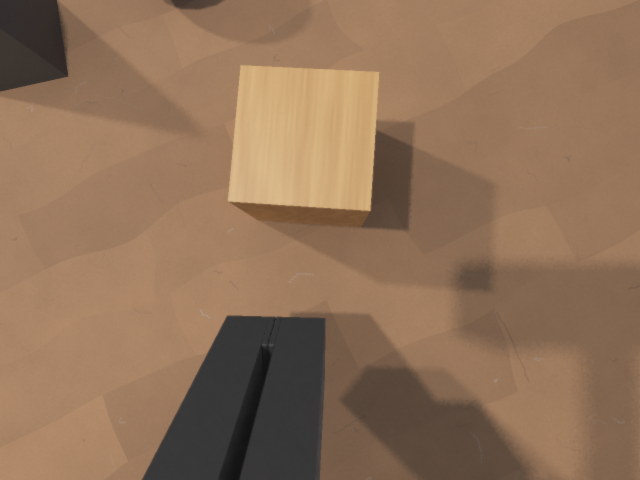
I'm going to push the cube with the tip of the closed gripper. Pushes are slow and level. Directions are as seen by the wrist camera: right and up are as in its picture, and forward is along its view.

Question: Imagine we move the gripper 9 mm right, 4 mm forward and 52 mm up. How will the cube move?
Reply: It slides along with almost no turn.

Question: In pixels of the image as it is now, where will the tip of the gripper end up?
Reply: (306, 177)
